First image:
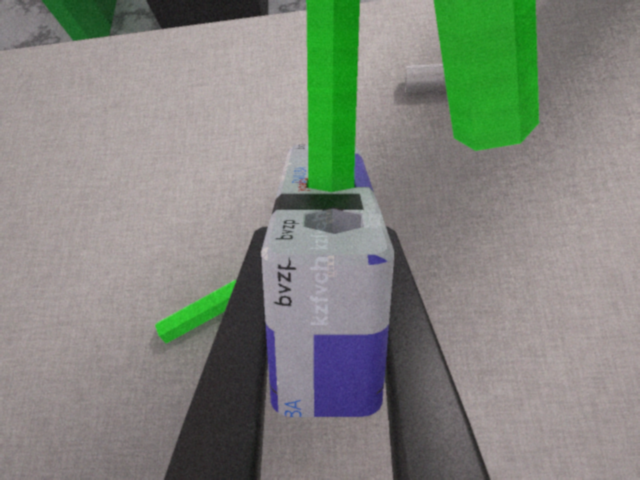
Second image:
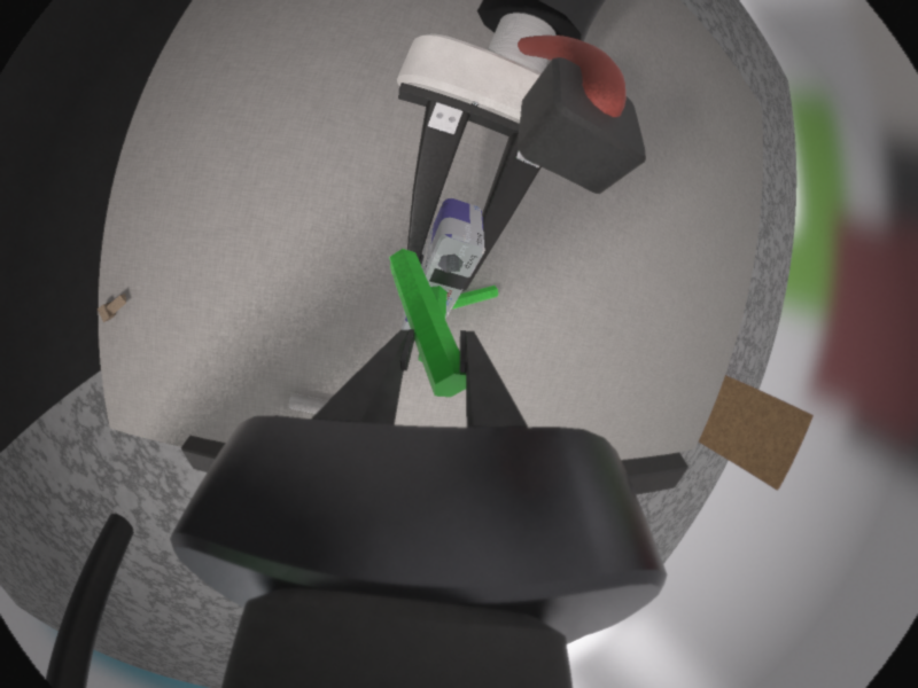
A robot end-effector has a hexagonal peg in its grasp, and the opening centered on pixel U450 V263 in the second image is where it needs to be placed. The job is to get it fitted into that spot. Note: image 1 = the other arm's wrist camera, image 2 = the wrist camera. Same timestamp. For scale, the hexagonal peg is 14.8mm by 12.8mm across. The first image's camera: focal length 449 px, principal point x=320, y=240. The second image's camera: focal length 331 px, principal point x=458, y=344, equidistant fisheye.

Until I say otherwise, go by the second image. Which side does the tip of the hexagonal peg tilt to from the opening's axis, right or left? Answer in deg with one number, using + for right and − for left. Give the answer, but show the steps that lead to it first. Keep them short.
Tip at x=402, y=260
50 mm back along its center line: x=430, y=332
If it were straight, that would be at x=387, y=343
The difference has a component of 42.2 px right
At about 2.52 px/mm, that's 42.2 / 2.52 = 16.7 mm
Its back end leans asin(16.7 / 50) = 20° that way, so its tip points left
Answer: -20
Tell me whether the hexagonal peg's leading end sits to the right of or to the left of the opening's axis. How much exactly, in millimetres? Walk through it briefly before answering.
Tip at x=402, y=260, opening at x=450, y=263
Gap along the axis ≈ 22.9 mm
Pushed straight in, it lands at x=408, y=233
Its miss has a component of 45.7 px left
Scale that way ≈ 1.77 px/mm
Offset = 45.7 / 1.77 = 25.8 mm
Answer: Left, 25.8 mm
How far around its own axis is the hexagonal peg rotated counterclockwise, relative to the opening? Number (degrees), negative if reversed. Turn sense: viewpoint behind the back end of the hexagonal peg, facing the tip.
15
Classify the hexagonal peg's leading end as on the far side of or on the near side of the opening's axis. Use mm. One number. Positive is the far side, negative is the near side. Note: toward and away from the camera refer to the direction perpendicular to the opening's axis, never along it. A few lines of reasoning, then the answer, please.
The second image: tip at x=402, y=260, opening at x=450, y=263
The first image: tip at x=495, y=130, opening at x=333, y=219
Let g be the gap along the axis, d the offset away from the second image's camera, and s the offset to the right in the second image
s ≈ -25.8 mm
In the second image it looks -0.8 mm out along the axis: 0.66 g + 0.75 d + 0.07 s = -0.8
In the first image it looks 16.8 mm out along the axis: 0.93 g + 0.37 d - 0.09 s = 16.8
Solving: g = 23.1 mm, d = -19.0 mm
Answer: -19.0
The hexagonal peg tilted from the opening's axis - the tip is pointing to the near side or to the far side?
Far side
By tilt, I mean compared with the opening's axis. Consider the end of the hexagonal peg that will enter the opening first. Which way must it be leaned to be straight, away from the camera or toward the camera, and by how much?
Toward the camera, 7°
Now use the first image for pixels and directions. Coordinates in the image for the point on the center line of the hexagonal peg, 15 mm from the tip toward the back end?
x=487, y=48
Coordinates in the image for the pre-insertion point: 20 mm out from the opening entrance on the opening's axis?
x=334, y=132
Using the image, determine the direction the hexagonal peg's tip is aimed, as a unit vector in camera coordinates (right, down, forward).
[0.30, 0.77, 0.56]
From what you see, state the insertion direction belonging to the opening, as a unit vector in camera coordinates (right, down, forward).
[0.00, 0.91, 0.42]
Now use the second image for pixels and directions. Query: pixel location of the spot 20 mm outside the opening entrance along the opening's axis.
x=449, y=287
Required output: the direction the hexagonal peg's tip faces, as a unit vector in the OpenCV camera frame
[-0.34, -0.73, 0.59]
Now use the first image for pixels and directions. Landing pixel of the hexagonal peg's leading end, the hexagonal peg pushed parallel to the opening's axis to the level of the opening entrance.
x=476, y=242
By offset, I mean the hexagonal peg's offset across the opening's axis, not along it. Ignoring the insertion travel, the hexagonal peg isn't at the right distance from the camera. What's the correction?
Move it farther from the camera.
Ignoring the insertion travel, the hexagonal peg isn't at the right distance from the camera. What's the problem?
It's too close to the camera.
